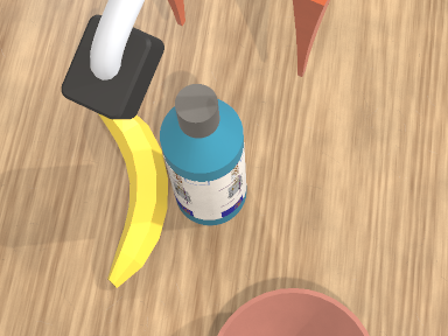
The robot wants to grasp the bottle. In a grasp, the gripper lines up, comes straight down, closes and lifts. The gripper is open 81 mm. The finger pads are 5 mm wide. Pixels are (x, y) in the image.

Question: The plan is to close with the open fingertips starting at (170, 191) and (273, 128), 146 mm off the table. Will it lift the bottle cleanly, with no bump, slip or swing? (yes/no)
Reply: no
